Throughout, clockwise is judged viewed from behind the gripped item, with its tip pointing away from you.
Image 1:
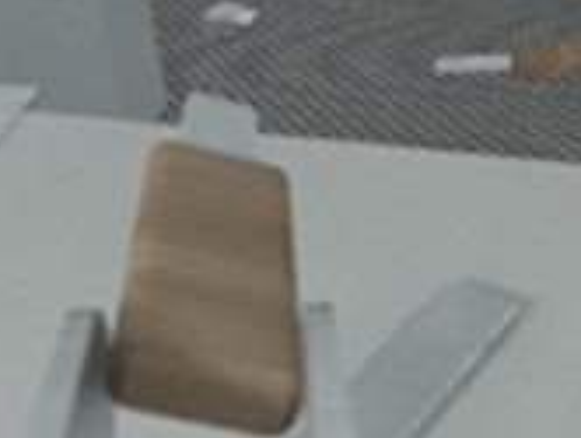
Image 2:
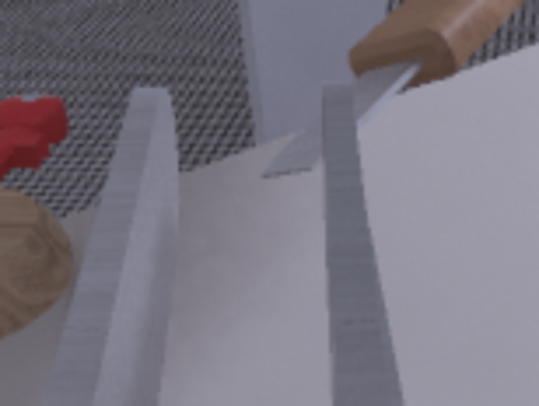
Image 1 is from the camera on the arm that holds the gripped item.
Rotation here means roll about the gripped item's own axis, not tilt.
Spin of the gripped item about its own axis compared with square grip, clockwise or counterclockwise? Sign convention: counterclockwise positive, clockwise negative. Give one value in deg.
-16
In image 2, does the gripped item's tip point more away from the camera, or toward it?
Toward
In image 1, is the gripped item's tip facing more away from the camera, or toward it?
Away
